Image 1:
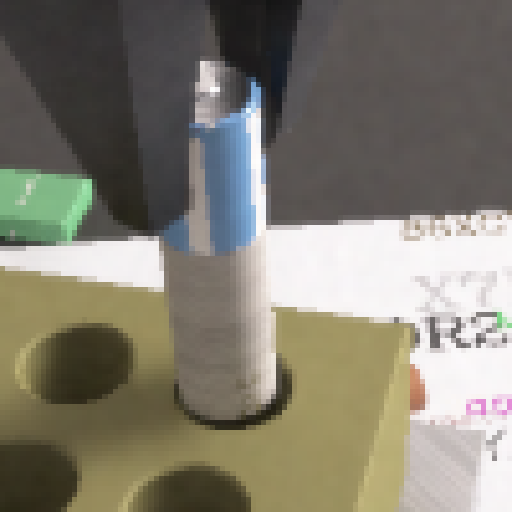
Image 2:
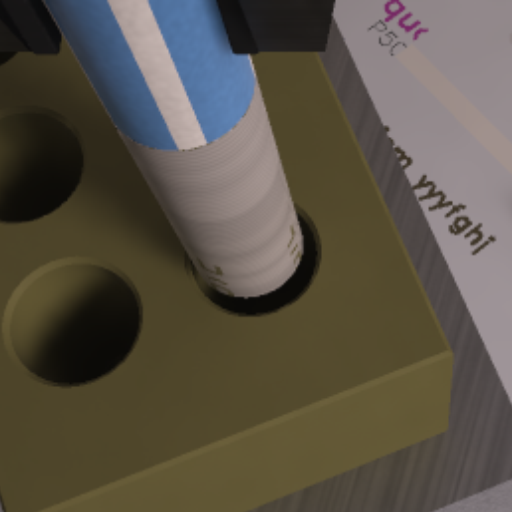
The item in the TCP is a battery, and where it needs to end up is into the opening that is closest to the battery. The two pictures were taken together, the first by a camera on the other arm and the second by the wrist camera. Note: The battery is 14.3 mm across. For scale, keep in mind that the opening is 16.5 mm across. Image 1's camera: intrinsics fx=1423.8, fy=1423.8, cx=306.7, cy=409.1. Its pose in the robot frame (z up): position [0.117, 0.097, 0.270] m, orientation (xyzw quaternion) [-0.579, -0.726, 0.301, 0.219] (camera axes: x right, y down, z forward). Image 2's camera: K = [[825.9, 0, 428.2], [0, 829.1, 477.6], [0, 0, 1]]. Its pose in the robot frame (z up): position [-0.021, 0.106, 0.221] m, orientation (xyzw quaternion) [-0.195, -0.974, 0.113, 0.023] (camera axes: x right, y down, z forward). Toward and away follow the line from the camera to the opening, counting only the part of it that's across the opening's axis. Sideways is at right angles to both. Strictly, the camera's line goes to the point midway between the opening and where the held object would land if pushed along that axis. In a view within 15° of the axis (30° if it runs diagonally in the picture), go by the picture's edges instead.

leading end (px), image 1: (227, 385)
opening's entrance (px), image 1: (234, 385)
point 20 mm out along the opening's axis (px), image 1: (224, 282)
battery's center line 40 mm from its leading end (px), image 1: (205, 160)
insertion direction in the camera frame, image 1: [0.03, 0.69, 0.72]
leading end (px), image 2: (248, 247)
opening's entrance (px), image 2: (252, 253)
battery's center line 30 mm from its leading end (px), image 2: (180, 88)
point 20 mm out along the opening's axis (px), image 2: (213, 159)
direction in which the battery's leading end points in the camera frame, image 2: [0.00, 0.23, 0.97]
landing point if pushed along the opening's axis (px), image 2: (248, 248)
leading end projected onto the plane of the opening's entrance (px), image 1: (228, 386)
